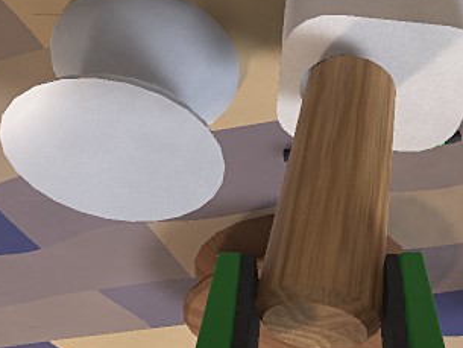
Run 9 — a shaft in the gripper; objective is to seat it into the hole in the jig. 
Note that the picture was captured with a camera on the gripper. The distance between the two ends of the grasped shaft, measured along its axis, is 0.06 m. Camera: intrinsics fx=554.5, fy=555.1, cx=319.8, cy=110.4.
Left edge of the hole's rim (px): (299,92)
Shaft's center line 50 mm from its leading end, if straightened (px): (362,274)
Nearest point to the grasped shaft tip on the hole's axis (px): (344,97)
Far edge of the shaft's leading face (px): (352,111)
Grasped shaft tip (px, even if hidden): (351,85)
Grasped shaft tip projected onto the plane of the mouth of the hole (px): (351,77)
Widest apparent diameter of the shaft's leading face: 72 px
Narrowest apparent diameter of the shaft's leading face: 53 px
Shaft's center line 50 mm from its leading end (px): (323,271)
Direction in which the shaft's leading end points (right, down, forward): [0.14, -0.70, 0.70]
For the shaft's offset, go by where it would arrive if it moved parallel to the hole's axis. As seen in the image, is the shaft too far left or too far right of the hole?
Too far right
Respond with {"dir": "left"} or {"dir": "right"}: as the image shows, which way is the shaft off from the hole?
{"dir": "right"}
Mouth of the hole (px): (343,90)
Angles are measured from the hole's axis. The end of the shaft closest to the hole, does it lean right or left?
It leans right.
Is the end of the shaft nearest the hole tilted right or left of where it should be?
right
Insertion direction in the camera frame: [0.00, -0.70, 0.71]
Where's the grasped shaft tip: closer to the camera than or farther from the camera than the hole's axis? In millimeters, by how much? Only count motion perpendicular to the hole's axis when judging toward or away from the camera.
Closer, 3.9 mm
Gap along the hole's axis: 2.8 mm
